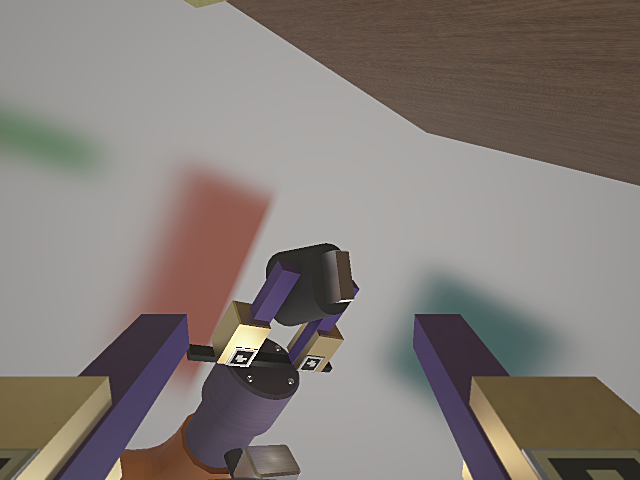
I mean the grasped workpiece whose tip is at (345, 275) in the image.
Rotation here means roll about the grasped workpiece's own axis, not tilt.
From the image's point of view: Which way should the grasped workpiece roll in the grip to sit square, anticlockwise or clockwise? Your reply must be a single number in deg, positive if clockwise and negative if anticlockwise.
+13

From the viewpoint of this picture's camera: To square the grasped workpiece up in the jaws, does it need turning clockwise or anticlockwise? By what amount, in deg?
Clockwise, 13 deg
